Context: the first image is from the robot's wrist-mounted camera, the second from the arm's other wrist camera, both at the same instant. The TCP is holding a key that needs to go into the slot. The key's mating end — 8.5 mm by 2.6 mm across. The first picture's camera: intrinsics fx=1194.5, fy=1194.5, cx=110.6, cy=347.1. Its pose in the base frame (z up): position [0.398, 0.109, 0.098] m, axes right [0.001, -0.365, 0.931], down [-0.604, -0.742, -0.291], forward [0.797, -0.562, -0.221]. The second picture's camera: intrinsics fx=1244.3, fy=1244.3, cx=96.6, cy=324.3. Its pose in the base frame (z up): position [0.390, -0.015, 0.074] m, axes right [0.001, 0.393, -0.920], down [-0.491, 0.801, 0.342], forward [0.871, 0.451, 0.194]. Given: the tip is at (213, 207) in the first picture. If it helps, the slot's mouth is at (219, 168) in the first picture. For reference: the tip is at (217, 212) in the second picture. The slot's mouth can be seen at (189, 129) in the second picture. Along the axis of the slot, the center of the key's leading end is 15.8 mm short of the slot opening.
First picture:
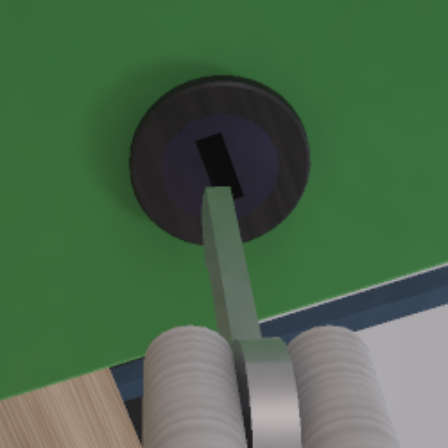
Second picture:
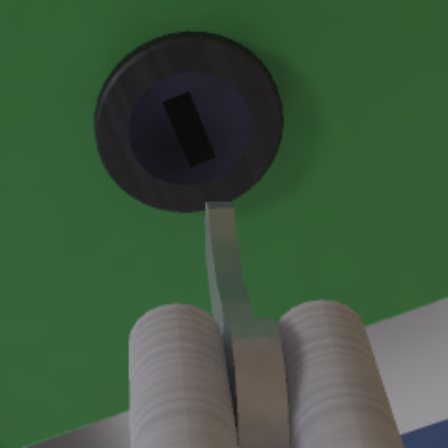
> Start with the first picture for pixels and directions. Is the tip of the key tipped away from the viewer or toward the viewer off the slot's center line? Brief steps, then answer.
If it were straight, the key would be seen about 27° from end-on
It's seen about 30° from end-on
Its tail end leans 30 - 27 = 3° away from the viewer, so its tip points toward the viewer
=> toward

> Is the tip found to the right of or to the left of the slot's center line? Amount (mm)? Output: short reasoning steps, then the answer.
Tip at (213, 207), slot at (219, 168)
Gap along the axis ≈ 15.8 mm
Pushed straight in, it lands at (207, 148)
Its miss has a component of 10.0 px to the left
Scale that way ≈ 8.18 px/mm
Offset = 10.0 / 8.18 = 1.2 mm
=> left, 1.2 mm

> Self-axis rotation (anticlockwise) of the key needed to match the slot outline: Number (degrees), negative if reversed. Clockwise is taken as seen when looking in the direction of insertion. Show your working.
Across its tip, its midline runs from (201, 208) to (225, 207)
Matched to the slot, that would run from (202, 211) to (224, 204)
So it's rolled about 21° clockwise
=> 21

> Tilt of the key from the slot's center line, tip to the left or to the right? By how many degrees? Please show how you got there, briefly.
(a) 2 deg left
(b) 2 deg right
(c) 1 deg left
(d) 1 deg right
Tip at (213, 207)
30 mm back along its center line: (242, 369)
If it were straight, that would be at (229, 360)
The difference has a component of 12.0 px to the right
At about 11.09 px/mm, that's 12.0 / 11.09 = 1.1 mm
Its tail end leans asin(1.1 / 30) = 2° that way, so its tip points to the left
=> a

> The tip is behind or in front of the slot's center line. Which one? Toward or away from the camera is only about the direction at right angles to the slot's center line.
in front

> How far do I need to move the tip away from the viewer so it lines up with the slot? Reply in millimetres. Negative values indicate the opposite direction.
2.9
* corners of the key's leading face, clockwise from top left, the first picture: (202, 197), (226, 197), (224, 217), (201, 218)
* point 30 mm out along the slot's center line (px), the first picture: (235, 295)
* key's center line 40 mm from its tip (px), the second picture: (248, 427)
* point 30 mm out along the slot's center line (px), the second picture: (216, 255)
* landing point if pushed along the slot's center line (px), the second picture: (203, 150)
